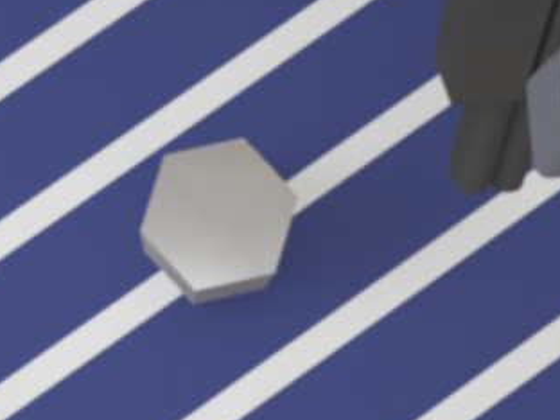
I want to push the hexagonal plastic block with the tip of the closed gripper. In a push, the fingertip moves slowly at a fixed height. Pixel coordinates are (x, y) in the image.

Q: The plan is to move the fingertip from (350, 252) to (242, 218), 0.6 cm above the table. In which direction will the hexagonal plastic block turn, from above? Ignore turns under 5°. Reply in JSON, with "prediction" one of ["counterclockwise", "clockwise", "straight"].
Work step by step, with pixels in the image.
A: In the image, it goes mostly left.
The center of mass is at (217, 225). Projected to the push's height, it's at (215, 233).
The push's line passes above the center of mass.
Pushing left, above the center of mass, turns it counterclockwise.
Answer: {"prediction": "counterclockwise"}
